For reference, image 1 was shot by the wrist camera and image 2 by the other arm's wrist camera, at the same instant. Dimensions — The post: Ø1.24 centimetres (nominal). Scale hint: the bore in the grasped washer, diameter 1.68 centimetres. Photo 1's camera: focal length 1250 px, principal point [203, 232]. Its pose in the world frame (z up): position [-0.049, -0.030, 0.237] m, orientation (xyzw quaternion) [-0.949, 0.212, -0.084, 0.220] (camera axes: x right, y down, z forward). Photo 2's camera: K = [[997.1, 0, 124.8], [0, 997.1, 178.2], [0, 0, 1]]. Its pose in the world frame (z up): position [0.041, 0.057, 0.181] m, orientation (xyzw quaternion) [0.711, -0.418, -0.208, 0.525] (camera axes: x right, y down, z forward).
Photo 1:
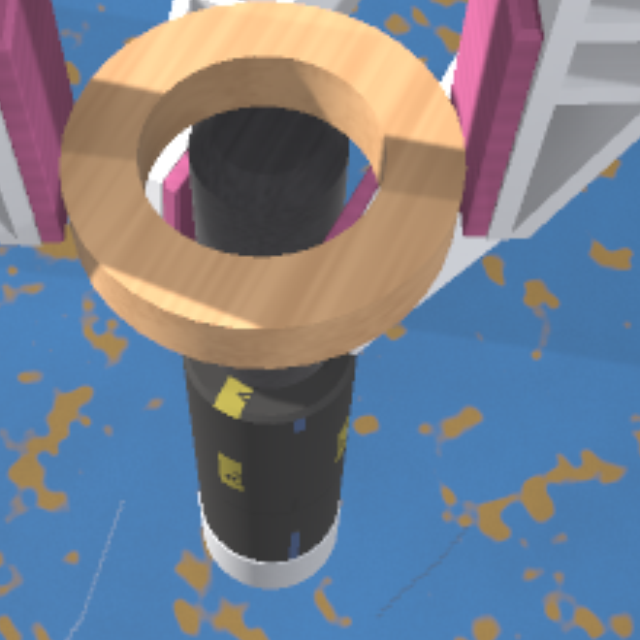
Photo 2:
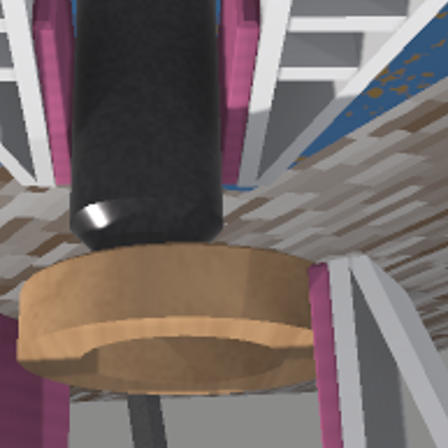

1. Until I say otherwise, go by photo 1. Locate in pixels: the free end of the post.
[268, 129]

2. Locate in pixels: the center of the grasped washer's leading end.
[261, 198]

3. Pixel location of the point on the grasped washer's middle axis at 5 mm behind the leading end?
[261, 156]

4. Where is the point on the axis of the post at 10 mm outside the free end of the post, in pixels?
[267, 39]

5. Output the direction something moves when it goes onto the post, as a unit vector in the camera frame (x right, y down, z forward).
[0.05, 0.55, 0.84]

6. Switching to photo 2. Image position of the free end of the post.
[146, 250]

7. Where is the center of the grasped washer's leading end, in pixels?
[180, 295]

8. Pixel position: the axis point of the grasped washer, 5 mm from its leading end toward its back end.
[181, 353]

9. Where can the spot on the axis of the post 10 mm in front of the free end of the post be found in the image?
[146, 375]

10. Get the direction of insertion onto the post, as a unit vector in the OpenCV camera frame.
[0.01, -0.92, 0.40]

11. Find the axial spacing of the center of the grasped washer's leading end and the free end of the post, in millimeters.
2 mm

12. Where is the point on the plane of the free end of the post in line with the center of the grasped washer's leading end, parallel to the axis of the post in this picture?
[180, 277]

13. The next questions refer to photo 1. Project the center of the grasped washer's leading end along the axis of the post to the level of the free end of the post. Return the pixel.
[261, 211]

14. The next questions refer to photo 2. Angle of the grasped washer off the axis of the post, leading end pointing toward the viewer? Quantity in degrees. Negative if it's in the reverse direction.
0

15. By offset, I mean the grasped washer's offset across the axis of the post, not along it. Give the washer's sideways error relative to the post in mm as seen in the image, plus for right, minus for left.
+3 mm

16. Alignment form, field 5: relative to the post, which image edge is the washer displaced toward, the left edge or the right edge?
Right edge

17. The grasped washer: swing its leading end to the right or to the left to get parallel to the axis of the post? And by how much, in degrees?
0 deg

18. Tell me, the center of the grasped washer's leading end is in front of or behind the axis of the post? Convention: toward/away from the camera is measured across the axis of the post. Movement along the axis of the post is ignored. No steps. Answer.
Behind

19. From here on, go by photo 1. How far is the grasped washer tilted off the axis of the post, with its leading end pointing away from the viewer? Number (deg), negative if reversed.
0
